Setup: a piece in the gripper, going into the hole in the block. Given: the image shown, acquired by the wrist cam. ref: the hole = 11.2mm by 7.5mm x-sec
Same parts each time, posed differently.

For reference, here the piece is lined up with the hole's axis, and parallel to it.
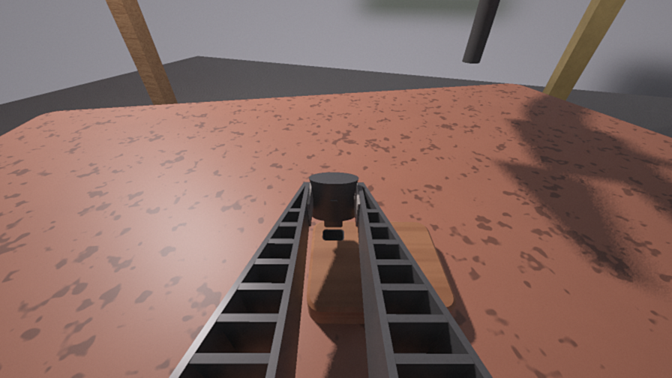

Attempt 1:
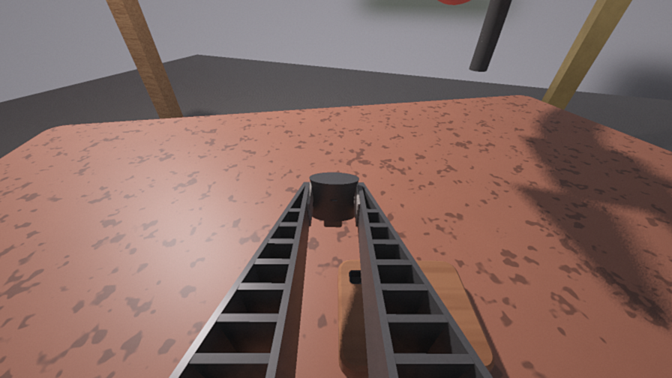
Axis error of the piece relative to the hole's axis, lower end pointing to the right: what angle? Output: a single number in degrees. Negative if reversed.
-1

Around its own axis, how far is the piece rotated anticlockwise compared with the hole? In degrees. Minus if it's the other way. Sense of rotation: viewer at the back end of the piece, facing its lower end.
0

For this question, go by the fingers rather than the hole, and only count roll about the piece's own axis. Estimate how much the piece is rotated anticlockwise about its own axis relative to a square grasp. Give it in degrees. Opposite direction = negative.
0
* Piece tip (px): [332, 223]
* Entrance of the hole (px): [360, 276]

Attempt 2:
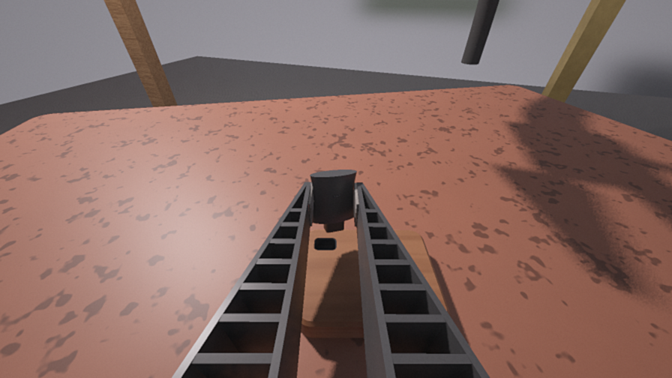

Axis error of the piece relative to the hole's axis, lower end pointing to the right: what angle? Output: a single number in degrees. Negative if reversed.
0

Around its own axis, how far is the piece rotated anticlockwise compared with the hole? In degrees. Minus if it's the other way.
18

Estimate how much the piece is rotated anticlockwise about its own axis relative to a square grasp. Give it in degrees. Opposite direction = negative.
18
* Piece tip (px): [333, 228]
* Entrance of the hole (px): [325, 243]

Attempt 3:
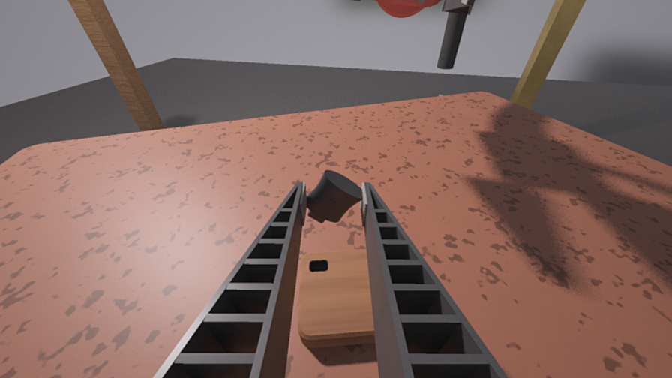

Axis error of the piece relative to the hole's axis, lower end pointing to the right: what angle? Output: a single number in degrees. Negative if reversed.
-29

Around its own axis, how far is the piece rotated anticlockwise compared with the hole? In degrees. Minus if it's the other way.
-16

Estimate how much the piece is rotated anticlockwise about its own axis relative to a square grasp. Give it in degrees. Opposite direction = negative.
-15
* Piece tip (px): [316, 215]
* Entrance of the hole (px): [318, 265]

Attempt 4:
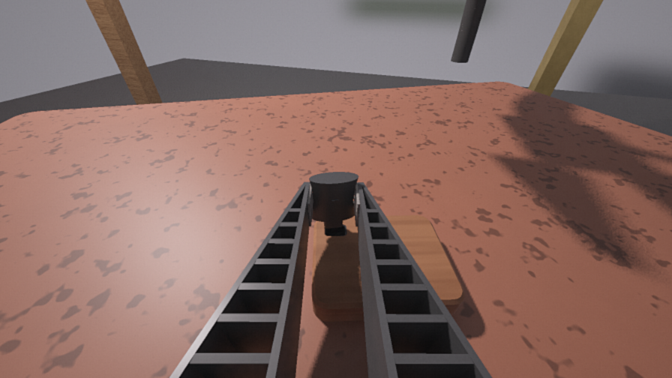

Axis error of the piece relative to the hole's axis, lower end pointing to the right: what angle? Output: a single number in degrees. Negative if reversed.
0

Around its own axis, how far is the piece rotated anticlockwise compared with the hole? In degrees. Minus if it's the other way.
6

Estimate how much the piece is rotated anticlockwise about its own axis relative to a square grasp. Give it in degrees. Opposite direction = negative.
8
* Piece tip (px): [333, 223]
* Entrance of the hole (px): [335, 230]

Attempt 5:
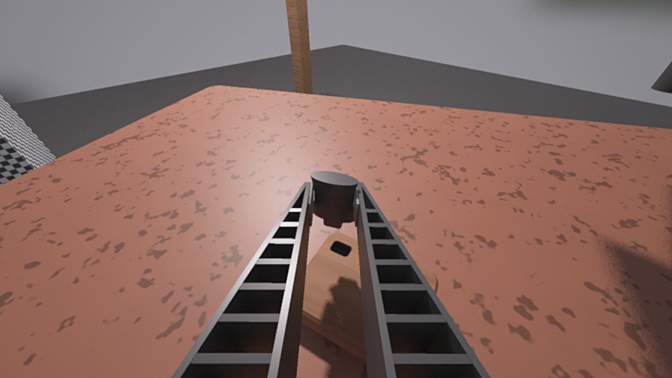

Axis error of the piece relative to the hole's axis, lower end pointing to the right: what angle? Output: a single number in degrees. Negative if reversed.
-1

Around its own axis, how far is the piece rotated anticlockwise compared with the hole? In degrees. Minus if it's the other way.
12

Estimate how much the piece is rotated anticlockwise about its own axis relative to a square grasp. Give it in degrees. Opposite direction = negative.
-17
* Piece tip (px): [333, 223]
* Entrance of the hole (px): [340, 248]

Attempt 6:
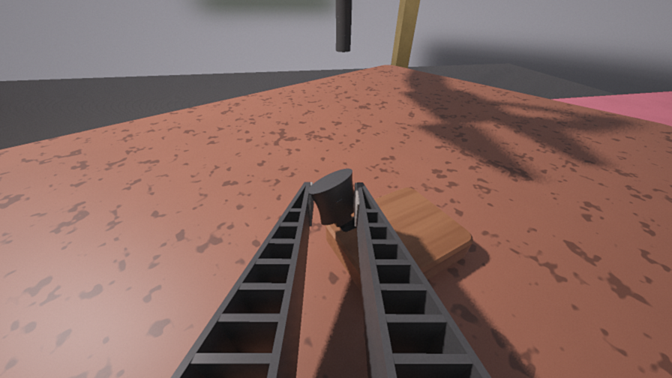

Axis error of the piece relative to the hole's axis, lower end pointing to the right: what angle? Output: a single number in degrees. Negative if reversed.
12

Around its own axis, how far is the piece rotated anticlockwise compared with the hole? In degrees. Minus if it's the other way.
-2

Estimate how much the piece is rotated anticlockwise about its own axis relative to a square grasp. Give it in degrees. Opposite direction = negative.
28
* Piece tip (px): [342, 220]
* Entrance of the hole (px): [349, 223]

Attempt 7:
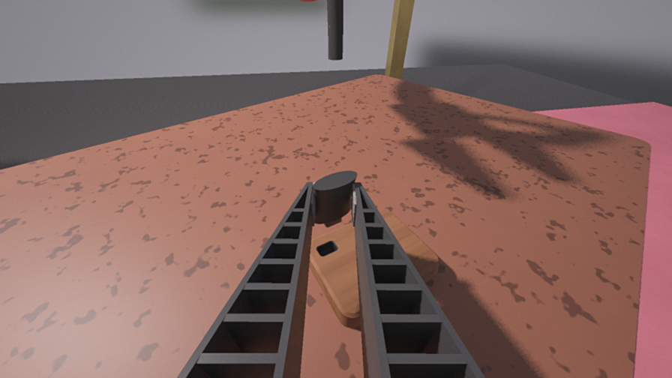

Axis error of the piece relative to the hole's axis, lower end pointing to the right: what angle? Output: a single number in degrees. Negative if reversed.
-4

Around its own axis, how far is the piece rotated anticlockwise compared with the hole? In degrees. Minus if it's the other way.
2

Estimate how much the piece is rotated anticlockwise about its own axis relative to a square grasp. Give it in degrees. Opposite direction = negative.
31
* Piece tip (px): [331, 221]
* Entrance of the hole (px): [327, 248]
